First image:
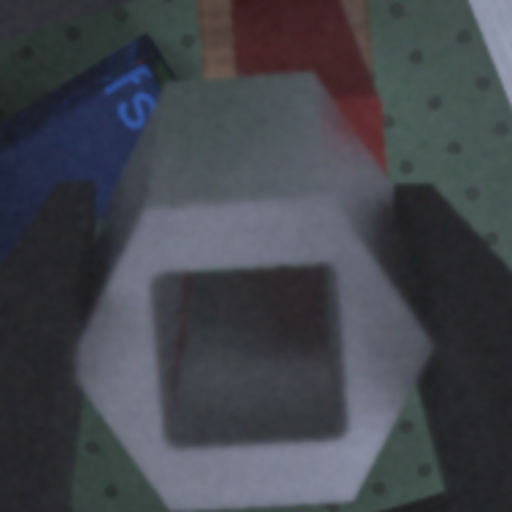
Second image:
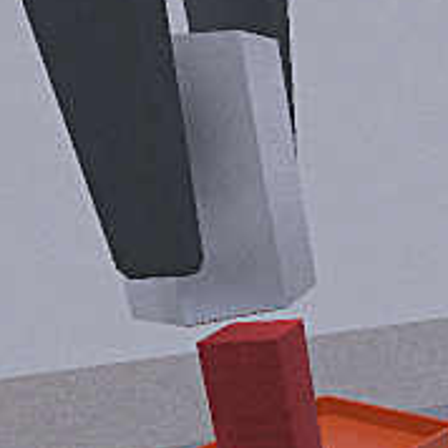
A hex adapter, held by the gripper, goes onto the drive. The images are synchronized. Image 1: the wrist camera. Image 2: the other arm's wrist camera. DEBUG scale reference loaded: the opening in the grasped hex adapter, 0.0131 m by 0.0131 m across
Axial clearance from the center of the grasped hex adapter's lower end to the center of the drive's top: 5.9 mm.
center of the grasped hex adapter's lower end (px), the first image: (249, 198)
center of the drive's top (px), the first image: (317, 168)
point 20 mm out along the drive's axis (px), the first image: (336, 246)
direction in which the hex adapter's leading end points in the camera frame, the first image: [0.05, -0.13, 0.99]
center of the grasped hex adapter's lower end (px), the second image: (228, 301)
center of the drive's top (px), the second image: (251, 330)
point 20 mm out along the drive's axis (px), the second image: (228, 196)
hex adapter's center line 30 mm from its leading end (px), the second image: (182, 73)
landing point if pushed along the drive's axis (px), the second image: (235, 342)
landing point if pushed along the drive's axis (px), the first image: (246, 176)

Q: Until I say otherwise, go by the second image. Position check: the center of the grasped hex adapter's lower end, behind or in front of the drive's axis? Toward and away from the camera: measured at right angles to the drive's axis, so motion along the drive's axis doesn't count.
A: in front

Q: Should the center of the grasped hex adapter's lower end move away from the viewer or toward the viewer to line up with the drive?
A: away

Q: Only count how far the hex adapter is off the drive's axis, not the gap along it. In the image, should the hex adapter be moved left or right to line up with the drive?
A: Right

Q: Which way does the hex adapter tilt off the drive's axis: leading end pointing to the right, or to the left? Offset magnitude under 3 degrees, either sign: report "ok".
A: ok

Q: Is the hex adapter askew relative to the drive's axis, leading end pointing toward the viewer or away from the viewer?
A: away

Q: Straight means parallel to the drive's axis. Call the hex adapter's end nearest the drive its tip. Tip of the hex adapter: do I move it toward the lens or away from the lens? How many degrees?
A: Toward the lens, 2°

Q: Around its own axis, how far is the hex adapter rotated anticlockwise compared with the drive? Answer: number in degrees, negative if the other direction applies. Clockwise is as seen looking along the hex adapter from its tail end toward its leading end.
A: 0
